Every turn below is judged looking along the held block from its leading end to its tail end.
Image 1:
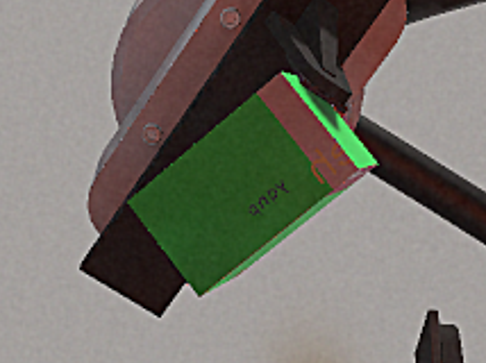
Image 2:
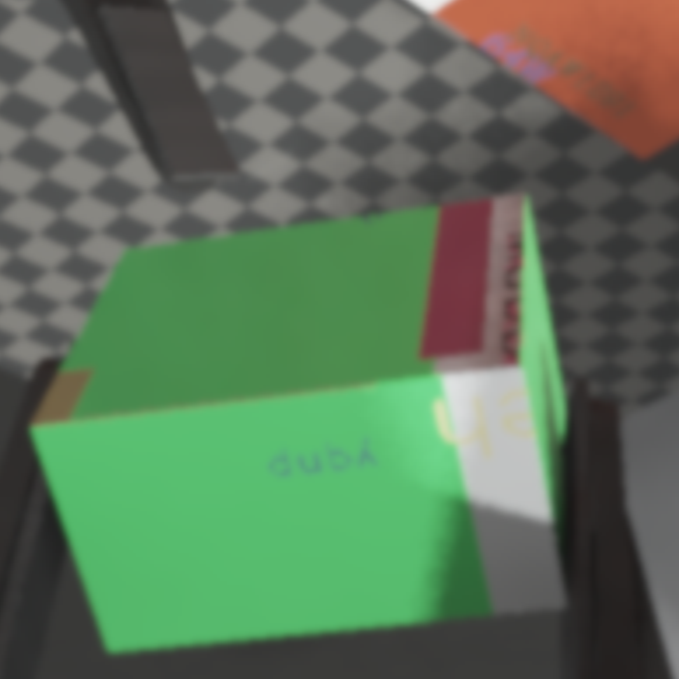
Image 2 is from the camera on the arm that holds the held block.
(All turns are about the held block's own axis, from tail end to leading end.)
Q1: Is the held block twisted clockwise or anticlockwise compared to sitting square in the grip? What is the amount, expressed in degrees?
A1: 14° clockwise
